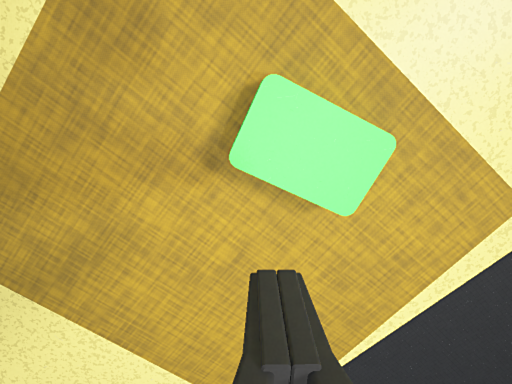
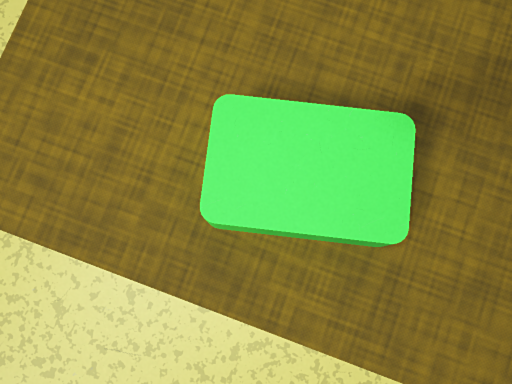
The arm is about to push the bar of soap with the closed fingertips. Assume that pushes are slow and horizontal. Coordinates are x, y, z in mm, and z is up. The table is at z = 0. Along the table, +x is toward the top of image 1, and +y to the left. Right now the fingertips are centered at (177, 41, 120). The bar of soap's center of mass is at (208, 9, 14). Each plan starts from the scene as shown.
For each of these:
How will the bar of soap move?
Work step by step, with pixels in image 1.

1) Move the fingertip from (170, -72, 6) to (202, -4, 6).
Center of mass: (308, 147)
Path: (410, 195) to (324, 153)
The line of the push goes through the center of mass.
That leaves almost no lever to turn it.
Answer: It slides along with almost no turn.

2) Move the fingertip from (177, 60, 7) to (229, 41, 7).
Center of mass: (308, 147)
Path: (233, 189) to (261, 114)
Looking along the push, its line passes 37 mm left of the center of mass.
Pushing on the left turns it clockwise.
Answer: It slides, and turns clockwise by about 40° (seen from above).

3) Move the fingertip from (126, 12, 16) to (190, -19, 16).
Center of mass: (308, 147)
Path: (298, 255) to (348, 174)
Looking along the push, its line passes 33 mm right of the center of mass.
Pushing on the right turns it counterclockwise.
Answer: It slides, and turns counterclockwise by about 30° (seen from above).

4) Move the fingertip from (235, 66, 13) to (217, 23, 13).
Center of mass: (308, 147)
Path: (221, 105) to (287, 134)
Looking along the push, its line passes 2 mm left of the center of mass.
That leaves almost no lever to turn it.
Answer: It slides along with almost no turn.

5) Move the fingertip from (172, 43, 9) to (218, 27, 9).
Center of mass: (308, 147)
Path: (257, 196) to (282, 131)
Looking along the push, its line passes 20 mm left of the center of mass.
Pushing on the left turns it clockwise.
Answer: It slides, and turns clockwise by about 35° (seen from above).
